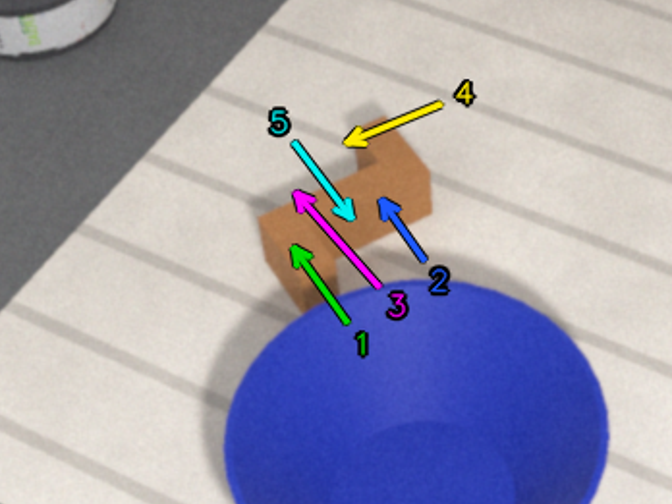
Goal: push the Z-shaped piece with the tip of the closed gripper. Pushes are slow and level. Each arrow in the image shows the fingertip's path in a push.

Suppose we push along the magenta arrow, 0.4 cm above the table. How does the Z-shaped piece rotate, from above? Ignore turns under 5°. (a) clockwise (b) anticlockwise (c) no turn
a
